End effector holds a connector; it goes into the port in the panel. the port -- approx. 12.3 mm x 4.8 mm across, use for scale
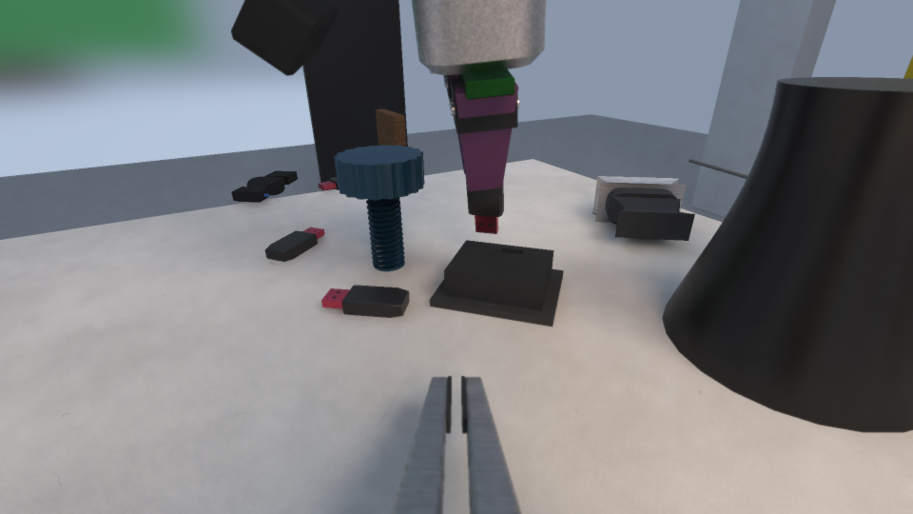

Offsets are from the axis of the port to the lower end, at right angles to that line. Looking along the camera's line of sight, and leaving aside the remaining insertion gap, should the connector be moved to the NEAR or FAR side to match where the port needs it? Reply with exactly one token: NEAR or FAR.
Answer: NEAR

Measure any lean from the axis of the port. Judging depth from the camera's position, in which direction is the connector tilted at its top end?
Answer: Toward the camera's position

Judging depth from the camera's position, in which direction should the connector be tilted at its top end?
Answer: Away from the camera's position

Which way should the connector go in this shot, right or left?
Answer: It should go right.

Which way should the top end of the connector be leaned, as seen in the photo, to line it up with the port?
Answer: Right

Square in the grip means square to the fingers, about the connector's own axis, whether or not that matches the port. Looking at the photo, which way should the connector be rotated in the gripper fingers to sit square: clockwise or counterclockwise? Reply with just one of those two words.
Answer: counterclockwise

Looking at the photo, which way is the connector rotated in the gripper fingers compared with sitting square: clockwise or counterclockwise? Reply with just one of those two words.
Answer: clockwise
